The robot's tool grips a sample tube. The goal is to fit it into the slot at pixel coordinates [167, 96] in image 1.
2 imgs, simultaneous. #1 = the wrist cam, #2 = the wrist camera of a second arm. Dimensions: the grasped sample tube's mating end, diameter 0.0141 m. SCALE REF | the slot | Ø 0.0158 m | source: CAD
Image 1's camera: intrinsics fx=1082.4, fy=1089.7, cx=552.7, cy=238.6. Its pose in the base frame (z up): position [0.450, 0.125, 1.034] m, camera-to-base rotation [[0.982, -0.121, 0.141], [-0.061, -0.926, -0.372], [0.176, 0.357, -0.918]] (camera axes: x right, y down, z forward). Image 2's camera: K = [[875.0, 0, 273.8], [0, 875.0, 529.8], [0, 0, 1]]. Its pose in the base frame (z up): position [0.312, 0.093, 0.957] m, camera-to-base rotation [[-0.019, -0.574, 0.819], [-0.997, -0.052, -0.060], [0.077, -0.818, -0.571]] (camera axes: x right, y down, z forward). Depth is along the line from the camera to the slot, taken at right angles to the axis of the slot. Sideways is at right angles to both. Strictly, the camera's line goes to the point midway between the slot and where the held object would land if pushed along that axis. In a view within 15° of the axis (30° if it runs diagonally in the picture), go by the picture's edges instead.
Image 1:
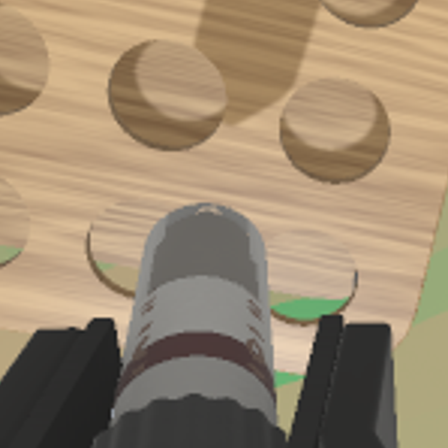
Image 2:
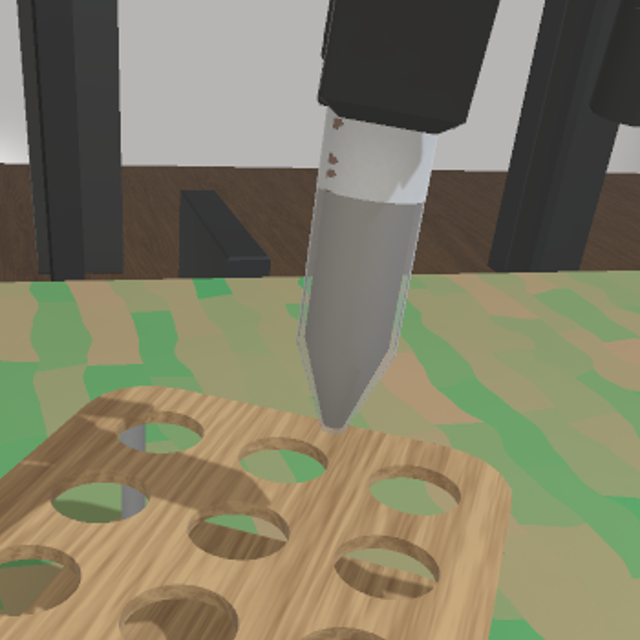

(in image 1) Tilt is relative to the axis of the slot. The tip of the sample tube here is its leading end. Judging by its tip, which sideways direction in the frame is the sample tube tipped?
Left

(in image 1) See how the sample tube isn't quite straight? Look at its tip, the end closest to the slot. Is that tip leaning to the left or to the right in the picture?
Left

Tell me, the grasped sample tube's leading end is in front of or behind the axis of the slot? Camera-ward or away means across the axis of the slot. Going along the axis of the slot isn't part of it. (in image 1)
Behind

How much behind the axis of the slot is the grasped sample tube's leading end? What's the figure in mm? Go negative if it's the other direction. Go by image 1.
8.3
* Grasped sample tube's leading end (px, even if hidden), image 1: (208, 219)
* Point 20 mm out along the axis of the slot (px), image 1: (142, 135)
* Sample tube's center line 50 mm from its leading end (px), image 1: (195, 425)
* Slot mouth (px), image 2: (238, 529)
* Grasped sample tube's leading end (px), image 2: (332, 429)
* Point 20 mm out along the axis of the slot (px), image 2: (246, 412)
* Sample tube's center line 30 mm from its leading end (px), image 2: (366, 220)
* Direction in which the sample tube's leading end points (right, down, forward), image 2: [-0.12, 0.86, 0.50]
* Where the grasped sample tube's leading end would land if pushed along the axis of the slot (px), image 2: (321, 515)
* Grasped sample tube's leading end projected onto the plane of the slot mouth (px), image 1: (220, 182)
